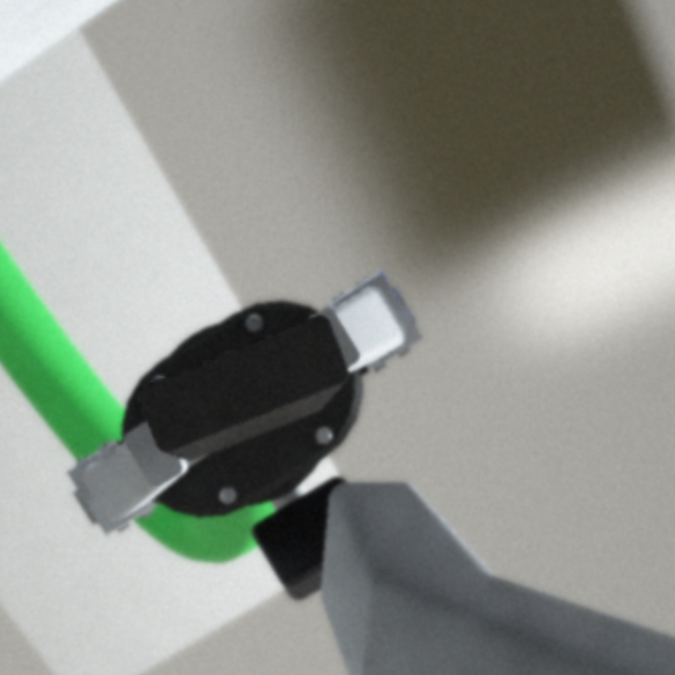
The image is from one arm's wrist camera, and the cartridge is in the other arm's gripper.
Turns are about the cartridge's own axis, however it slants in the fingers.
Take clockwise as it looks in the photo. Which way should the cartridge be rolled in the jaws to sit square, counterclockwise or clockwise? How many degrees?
11° counterclockwise

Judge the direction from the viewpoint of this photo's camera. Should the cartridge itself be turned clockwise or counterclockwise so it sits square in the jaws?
counterclockwise

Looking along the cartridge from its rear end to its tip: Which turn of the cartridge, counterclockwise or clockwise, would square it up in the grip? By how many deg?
11° clockwise
